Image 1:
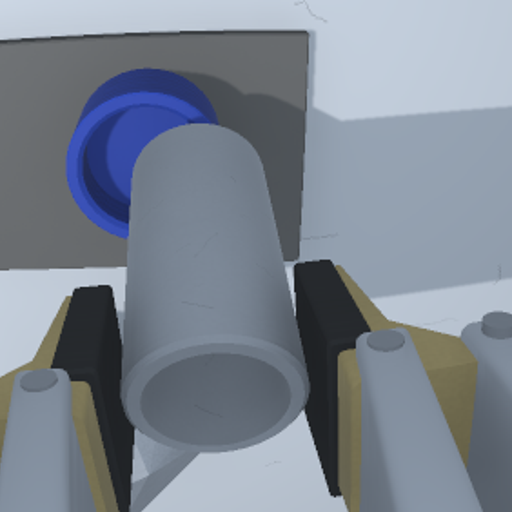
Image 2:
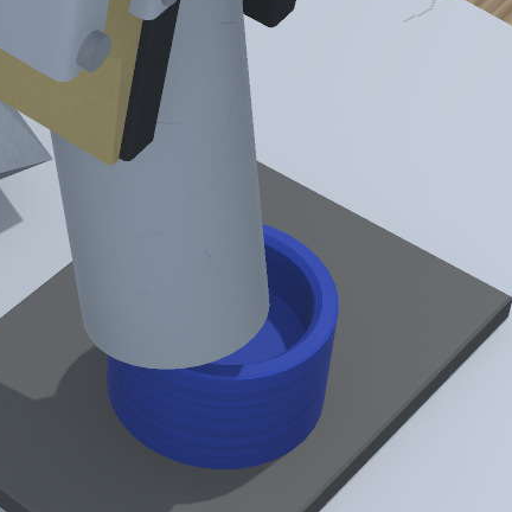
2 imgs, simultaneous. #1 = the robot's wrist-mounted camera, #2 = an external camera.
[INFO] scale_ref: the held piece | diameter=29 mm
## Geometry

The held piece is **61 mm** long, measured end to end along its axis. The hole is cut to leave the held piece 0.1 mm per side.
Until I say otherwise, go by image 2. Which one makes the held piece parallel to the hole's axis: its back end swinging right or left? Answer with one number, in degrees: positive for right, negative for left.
+9
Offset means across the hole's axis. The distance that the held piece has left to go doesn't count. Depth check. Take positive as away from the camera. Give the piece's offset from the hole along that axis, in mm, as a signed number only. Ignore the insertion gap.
-9.0
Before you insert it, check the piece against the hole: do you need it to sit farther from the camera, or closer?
Farther
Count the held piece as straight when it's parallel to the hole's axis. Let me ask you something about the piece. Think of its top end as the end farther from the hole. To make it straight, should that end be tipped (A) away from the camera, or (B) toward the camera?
B
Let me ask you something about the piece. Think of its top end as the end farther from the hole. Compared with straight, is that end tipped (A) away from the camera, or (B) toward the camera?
A
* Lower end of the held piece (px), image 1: (198, 181)
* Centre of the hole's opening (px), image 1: (145, 170)
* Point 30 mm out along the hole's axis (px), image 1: (141, 231)
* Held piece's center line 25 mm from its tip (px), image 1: (203, 254)
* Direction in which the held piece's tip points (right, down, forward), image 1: [-0.06, -0.59, 0.81]
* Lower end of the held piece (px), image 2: (174, 306)
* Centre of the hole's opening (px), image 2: (223, 292)
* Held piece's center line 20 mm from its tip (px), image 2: (161, 203)
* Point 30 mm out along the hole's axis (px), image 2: (235, 151)
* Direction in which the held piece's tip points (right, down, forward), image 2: [0.18, 0.82, 0.55]
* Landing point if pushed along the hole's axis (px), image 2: (173, 329)
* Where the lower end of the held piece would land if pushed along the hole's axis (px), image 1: (197, 172)
